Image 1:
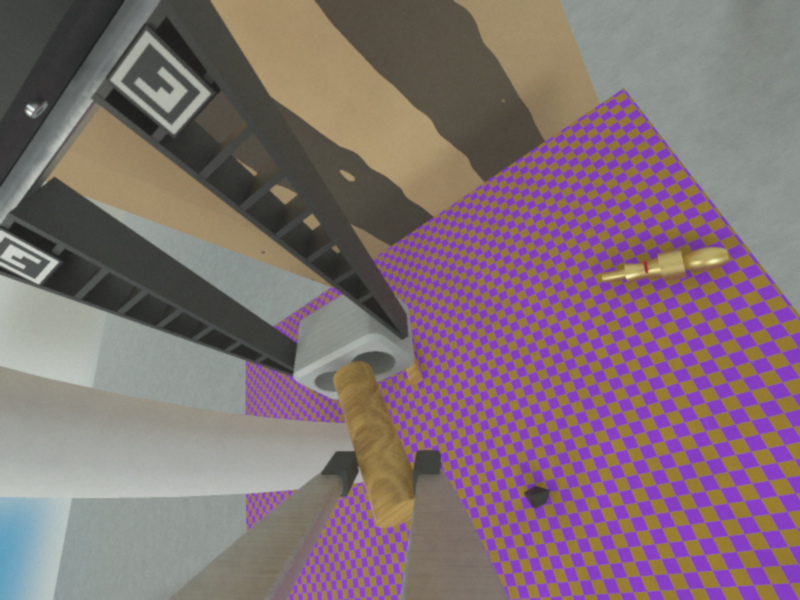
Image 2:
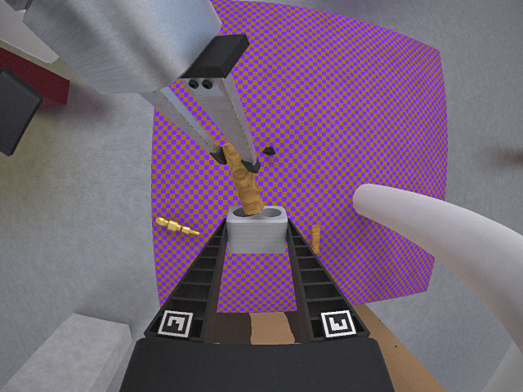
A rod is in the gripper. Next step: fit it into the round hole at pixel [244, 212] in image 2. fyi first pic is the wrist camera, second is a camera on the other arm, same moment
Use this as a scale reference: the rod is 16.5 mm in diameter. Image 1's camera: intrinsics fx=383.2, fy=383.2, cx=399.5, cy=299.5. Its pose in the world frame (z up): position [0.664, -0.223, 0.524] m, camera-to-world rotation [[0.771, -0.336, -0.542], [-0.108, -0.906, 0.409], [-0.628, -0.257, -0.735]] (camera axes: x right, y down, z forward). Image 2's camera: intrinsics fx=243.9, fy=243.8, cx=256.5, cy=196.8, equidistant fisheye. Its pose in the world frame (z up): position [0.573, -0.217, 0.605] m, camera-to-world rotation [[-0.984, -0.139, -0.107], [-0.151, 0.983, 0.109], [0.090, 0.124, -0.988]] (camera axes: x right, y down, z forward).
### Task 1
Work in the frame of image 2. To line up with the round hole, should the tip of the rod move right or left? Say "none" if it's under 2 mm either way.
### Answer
left
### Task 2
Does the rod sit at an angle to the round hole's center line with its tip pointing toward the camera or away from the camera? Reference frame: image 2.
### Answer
toward
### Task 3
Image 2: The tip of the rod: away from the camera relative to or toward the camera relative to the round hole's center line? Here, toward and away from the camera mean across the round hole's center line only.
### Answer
toward
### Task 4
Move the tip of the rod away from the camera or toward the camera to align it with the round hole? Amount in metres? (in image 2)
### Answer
away, 0.0037 m
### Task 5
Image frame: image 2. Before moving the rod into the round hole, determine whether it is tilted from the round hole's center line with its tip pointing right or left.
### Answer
right
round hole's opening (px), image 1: (373, 364)
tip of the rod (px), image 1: (352, 375)
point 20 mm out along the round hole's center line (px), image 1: (375, 408)
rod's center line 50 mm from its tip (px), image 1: (393, 491)
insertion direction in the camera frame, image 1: [-0.08, -0.74, 0.67]
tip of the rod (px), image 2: (254, 210)
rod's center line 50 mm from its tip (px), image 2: (234, 151)
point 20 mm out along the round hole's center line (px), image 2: (243, 189)
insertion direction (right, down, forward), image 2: [0.00, 0.93, 0.37]
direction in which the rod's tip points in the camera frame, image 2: [0.30, 0.91, 0.29]
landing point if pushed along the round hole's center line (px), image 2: (254, 213)
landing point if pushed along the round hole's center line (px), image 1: (353, 368)
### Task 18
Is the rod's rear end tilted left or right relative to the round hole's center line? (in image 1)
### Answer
right
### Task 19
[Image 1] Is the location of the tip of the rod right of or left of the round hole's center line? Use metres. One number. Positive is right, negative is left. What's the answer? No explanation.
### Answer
-0.0087
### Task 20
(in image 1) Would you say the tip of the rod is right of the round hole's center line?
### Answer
no
